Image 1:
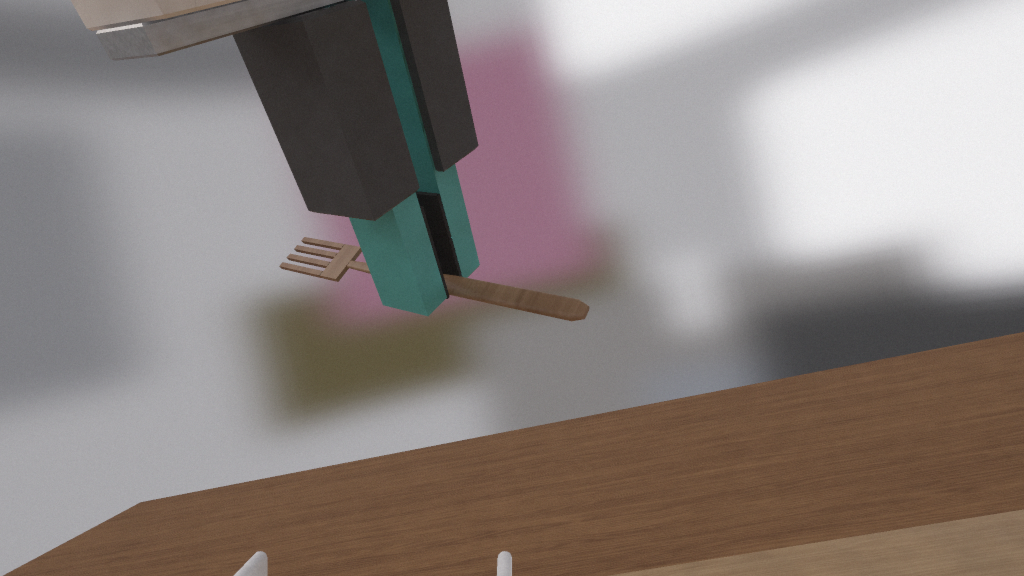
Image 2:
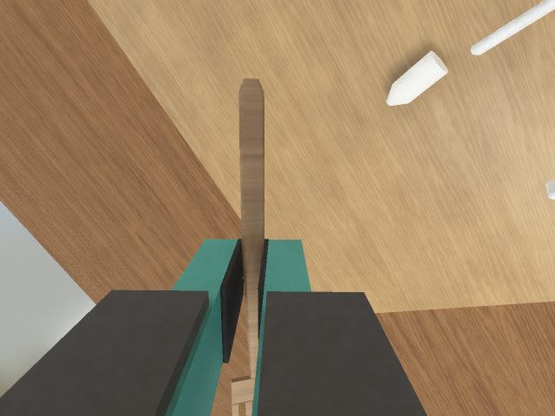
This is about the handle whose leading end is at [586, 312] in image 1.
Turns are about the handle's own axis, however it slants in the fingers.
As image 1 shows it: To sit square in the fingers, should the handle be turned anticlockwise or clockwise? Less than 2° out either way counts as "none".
clockwise
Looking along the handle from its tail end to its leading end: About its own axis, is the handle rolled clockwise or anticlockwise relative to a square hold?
clockwise
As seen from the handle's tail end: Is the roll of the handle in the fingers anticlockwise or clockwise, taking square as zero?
clockwise
